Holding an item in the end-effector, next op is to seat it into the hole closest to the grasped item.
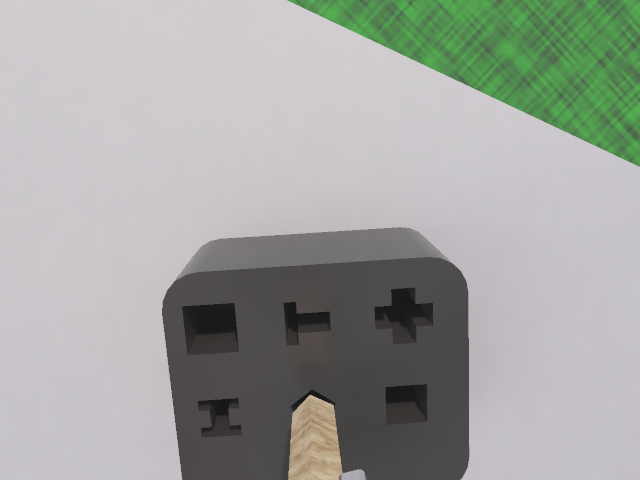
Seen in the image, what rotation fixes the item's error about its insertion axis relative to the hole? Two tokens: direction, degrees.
clockwise 7
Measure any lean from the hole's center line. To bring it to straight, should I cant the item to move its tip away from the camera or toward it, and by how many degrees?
Tip toward the camera, 8°
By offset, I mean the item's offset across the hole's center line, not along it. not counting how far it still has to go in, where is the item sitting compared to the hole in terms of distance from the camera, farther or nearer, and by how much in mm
nearer, 5.0 mm
